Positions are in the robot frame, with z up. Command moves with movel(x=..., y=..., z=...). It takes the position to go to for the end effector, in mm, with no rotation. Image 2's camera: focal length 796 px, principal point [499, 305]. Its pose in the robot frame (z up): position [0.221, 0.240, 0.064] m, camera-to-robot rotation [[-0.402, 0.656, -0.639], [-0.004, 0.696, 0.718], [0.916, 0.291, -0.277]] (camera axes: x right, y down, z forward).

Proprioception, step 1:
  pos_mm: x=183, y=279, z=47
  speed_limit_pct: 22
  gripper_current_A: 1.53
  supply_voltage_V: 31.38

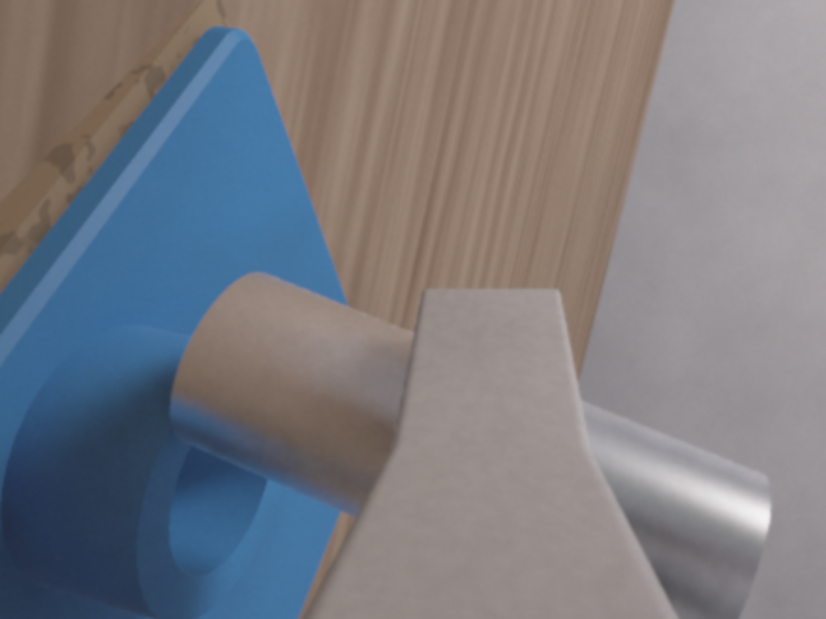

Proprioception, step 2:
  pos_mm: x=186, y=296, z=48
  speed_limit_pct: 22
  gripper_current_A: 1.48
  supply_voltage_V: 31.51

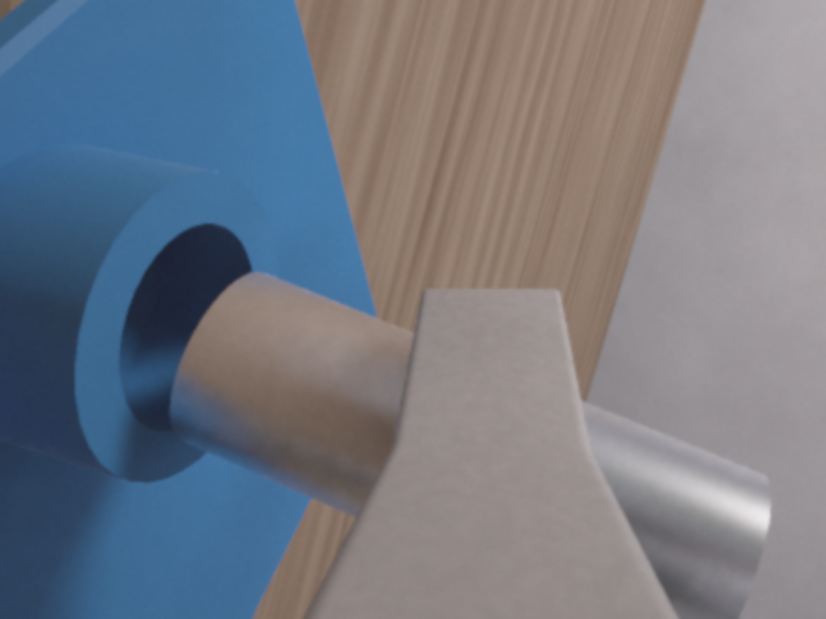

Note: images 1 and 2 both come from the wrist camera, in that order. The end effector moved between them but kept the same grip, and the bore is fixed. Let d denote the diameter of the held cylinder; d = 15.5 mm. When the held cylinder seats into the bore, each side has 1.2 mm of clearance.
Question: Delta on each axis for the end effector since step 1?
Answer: x=3, y=17, z=1
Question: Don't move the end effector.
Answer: movel(x=186, y=296, z=48)
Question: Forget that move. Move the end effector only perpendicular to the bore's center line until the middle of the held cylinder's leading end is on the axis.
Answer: movel(x=186, y=294, z=48)
